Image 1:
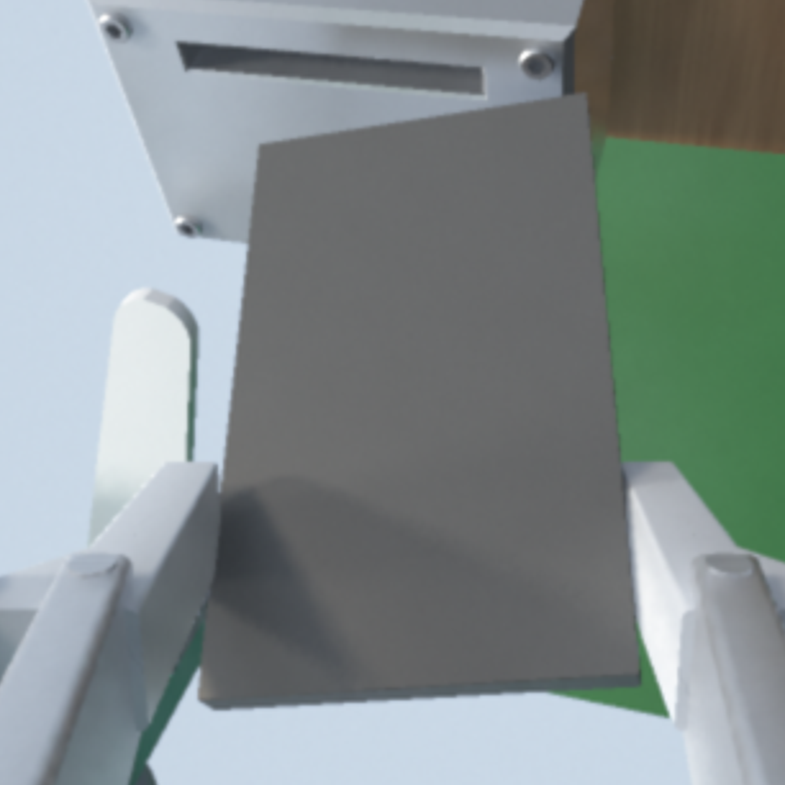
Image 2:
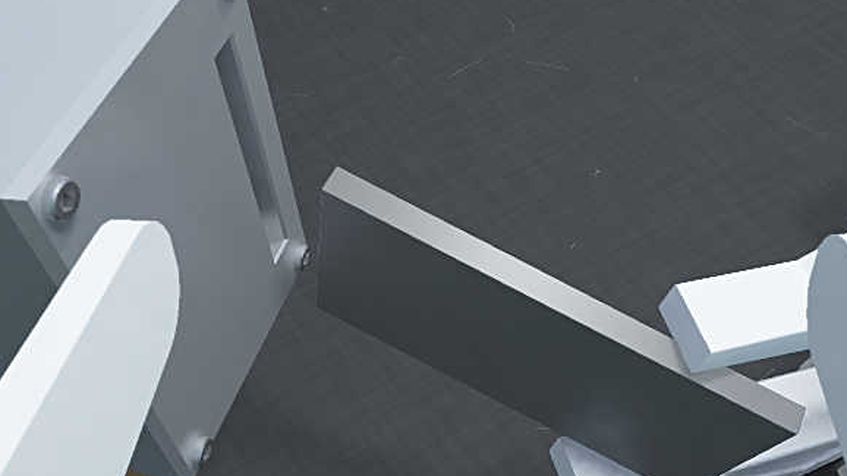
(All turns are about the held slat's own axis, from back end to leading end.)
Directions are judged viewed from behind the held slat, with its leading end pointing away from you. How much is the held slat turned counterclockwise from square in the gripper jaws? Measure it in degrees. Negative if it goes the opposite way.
+12
